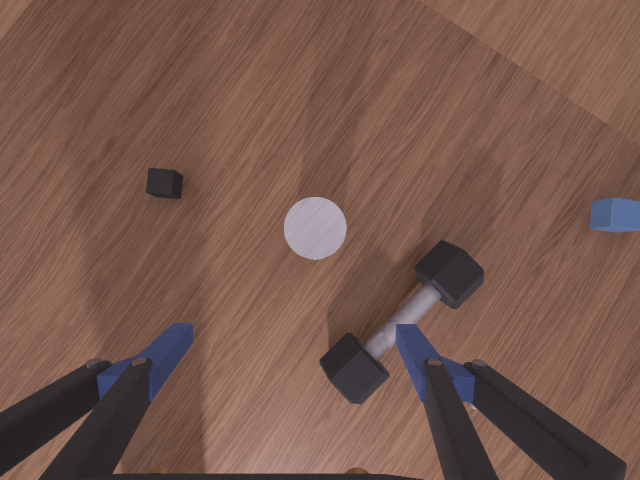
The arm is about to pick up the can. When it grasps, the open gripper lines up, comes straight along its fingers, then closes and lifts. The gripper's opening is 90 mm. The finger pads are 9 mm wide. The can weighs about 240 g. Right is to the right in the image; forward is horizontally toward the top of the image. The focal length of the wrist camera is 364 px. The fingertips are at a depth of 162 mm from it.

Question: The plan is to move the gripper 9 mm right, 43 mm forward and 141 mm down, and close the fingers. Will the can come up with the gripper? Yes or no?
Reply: No

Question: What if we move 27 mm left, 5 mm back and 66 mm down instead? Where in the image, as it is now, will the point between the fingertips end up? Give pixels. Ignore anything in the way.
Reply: (258, 320)

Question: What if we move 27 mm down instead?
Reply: (297, 323)

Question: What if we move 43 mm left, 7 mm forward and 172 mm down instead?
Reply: (259, 288)

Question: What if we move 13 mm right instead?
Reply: (324, 333)

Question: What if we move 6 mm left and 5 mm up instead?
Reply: (280, 335)

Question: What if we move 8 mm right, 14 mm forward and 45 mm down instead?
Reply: (312, 293)

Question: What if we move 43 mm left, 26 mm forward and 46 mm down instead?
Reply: (225, 272)
